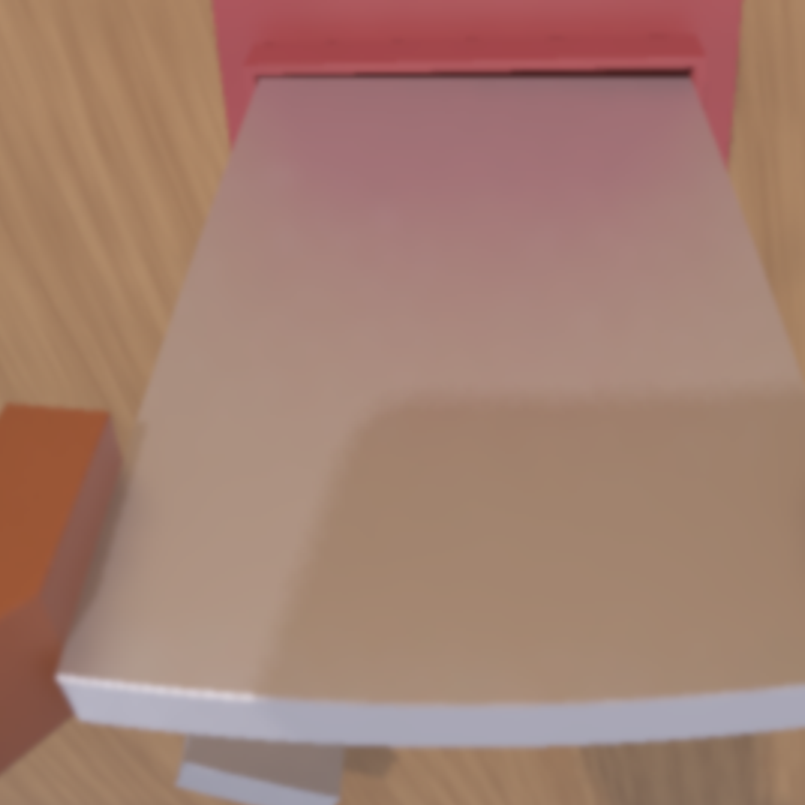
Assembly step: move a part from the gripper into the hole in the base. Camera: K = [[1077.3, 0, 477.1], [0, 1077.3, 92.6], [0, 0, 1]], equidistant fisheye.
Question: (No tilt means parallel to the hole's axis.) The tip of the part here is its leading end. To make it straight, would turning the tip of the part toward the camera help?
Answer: No

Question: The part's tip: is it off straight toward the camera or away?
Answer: Toward, by 2.4°.
